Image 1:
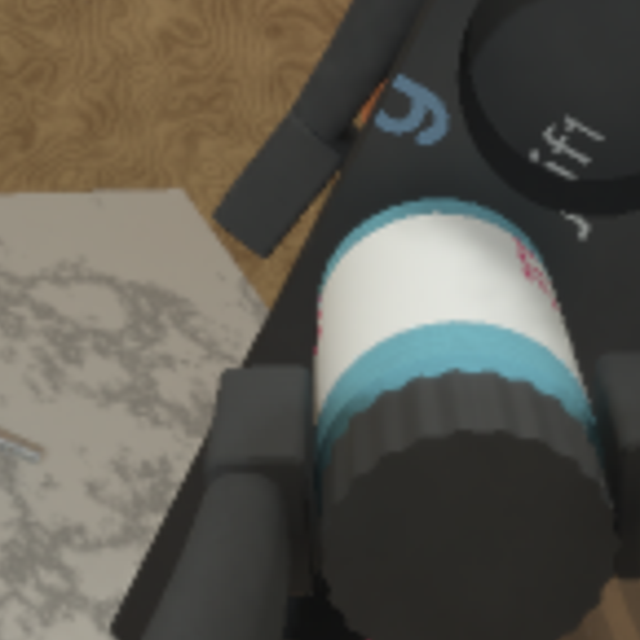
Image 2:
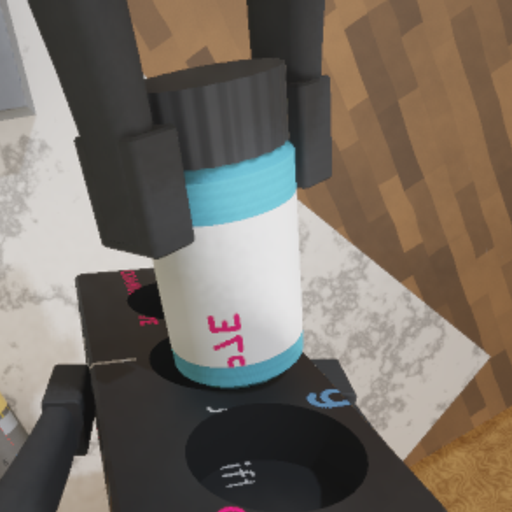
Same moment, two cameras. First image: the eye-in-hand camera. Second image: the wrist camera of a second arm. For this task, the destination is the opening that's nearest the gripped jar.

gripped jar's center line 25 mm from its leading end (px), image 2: (225, 257)
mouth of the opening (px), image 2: (217, 355)
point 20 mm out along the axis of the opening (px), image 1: (424, 410)
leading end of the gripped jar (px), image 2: (238, 355)

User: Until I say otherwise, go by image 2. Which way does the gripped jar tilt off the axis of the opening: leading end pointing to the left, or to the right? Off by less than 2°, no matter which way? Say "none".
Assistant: right

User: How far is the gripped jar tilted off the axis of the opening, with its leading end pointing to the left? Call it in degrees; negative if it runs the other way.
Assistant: -8.3
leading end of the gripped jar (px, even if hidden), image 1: (435, 305)

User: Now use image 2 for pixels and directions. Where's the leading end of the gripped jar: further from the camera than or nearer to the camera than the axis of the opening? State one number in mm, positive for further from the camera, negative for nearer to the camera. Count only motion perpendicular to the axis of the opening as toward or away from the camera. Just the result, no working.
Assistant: -4.5

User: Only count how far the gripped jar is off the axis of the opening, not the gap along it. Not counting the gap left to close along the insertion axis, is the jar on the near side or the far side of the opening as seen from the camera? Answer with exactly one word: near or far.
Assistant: near
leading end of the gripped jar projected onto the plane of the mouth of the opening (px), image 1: (437, 298)
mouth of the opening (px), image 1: (441, 345)

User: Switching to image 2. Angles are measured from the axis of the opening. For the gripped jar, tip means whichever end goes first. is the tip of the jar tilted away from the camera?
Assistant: yes

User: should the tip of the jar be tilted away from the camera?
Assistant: no
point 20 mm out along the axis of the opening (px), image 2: (218, 278)
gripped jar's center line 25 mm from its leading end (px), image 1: (447, 394)
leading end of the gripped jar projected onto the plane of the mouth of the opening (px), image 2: (238, 364)
